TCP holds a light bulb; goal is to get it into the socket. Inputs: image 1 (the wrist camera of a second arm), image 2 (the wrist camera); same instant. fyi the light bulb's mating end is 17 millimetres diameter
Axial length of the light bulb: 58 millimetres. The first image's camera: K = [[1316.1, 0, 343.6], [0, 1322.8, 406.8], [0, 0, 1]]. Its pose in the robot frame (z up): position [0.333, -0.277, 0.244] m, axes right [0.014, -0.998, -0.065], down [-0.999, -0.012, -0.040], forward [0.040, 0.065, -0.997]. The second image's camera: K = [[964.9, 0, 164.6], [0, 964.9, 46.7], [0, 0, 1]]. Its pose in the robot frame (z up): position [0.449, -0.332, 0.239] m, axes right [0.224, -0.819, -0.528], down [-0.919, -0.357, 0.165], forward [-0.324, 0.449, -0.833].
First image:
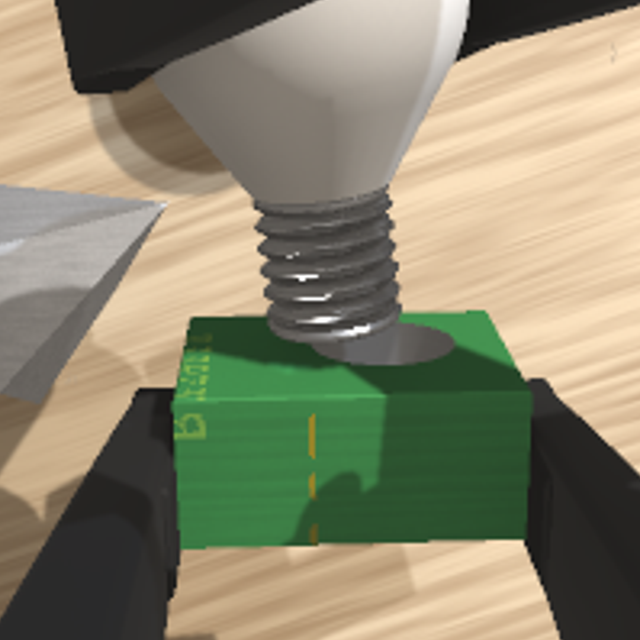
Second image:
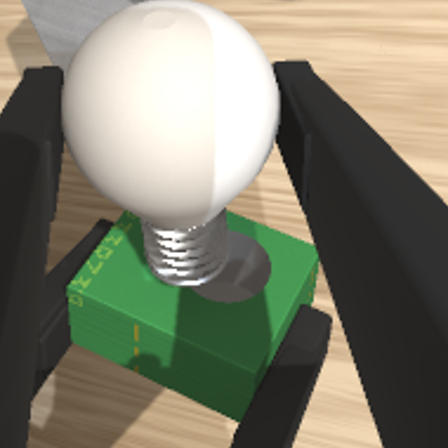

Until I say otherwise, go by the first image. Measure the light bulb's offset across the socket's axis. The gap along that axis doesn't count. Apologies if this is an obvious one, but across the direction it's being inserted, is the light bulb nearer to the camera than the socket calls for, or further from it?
nearer
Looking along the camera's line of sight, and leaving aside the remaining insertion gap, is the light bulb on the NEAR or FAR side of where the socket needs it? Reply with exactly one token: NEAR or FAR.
NEAR
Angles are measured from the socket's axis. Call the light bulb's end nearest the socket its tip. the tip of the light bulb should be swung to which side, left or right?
left
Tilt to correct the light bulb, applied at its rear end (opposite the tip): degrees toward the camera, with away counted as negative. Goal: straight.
-2°
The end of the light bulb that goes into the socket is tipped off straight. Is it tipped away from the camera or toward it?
away
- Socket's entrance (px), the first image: (383, 342)
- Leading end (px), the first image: (335, 321)
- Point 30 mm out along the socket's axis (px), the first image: (384, 101)
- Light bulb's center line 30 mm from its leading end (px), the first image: (307, 72)
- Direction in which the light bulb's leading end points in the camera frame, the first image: [0.10, 0.92, 0.38]
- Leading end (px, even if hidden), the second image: (188, 255)
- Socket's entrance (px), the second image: (225, 264)
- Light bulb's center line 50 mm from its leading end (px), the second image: (164, 58)
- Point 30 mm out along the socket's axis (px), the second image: (233, 159)
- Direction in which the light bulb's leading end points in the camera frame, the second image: [0.09, 0.79, 0.61]
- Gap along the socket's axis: 0.4 cm
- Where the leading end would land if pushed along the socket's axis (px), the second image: (187, 269)
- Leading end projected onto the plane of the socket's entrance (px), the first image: (335, 354)
